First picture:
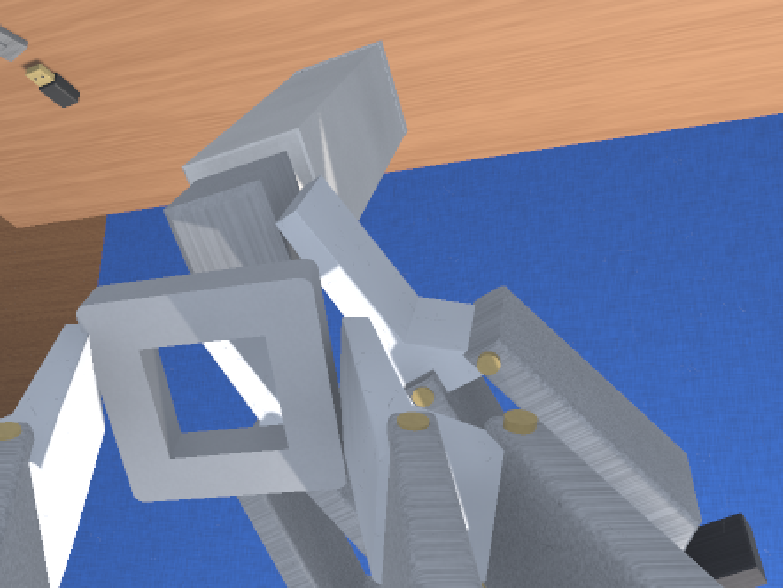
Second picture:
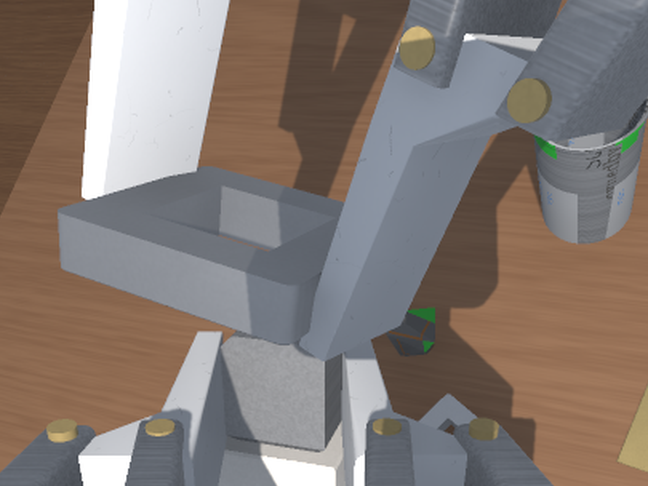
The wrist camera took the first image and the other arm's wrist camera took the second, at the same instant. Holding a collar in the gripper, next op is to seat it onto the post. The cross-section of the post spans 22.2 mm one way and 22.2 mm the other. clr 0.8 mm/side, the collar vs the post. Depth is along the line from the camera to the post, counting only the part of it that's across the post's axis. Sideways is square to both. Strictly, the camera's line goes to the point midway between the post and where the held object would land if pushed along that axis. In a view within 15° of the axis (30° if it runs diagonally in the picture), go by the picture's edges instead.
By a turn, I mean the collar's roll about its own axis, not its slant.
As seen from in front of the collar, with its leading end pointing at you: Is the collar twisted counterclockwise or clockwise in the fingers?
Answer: Clockwise
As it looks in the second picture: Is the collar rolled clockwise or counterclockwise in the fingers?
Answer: Counterclockwise
